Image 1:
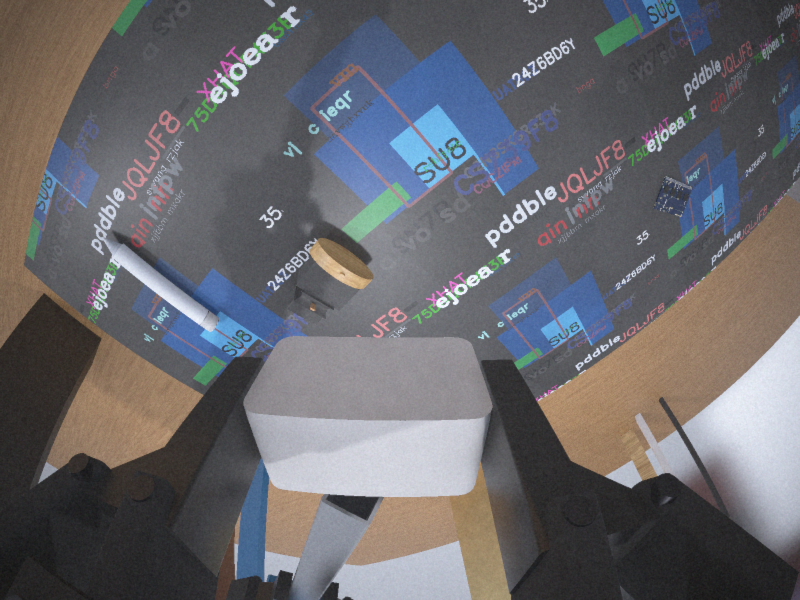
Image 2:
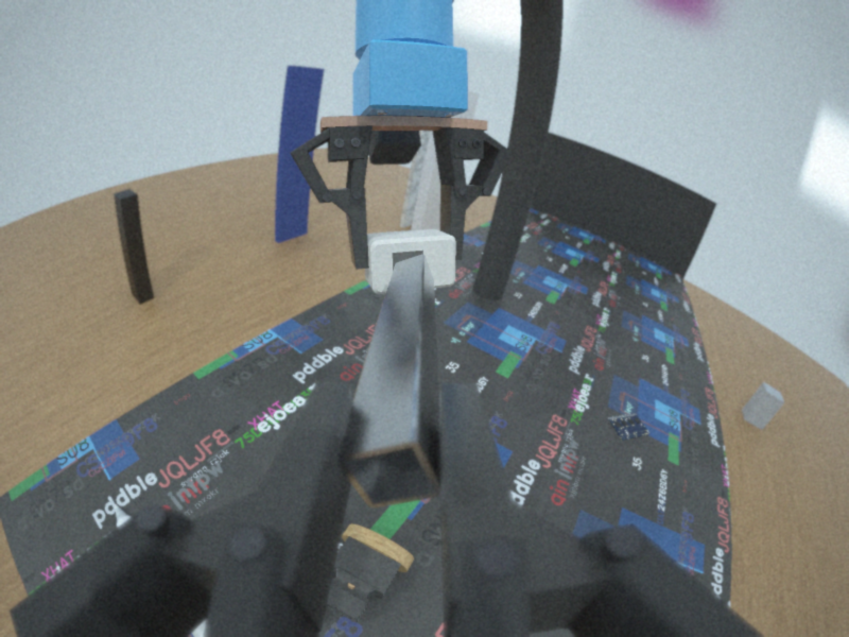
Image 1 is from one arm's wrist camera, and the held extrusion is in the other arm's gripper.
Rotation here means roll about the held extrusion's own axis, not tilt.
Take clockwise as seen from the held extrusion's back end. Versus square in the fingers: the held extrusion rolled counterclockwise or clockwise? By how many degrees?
counterclockwise, 19°
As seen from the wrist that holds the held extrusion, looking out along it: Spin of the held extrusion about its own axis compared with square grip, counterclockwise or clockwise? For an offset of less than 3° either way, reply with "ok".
counterclockwise
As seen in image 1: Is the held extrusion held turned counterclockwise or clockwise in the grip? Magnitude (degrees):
clockwise, 19°
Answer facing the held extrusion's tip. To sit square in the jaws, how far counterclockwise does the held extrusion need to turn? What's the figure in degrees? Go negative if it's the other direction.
19
